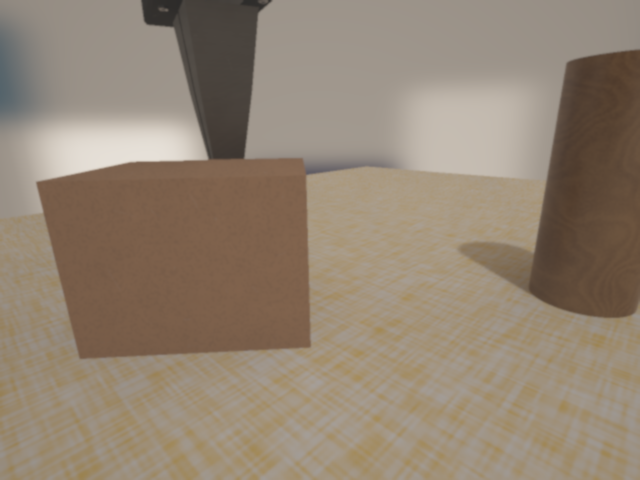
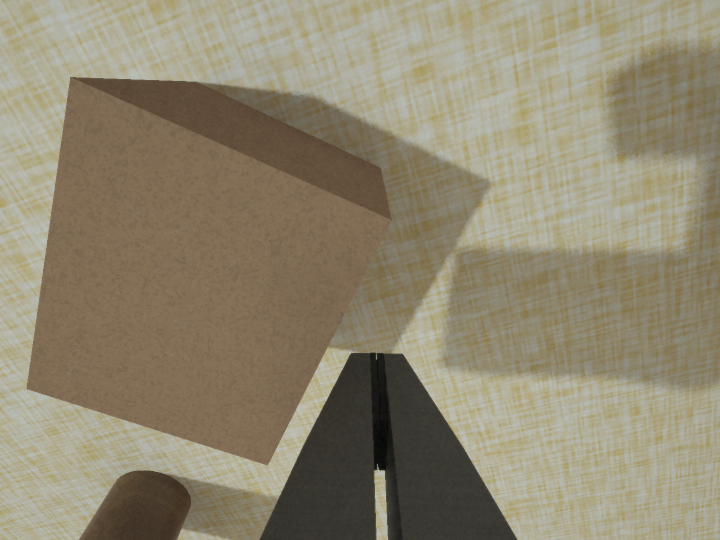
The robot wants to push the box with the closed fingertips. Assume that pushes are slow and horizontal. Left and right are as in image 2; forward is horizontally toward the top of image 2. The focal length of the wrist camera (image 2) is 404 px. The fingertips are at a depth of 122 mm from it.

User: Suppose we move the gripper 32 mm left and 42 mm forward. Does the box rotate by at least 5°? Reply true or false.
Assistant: true

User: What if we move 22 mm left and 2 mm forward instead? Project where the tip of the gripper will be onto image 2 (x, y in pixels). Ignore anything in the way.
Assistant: (303, 369)

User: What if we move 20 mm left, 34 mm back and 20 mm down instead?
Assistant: (319, 410)
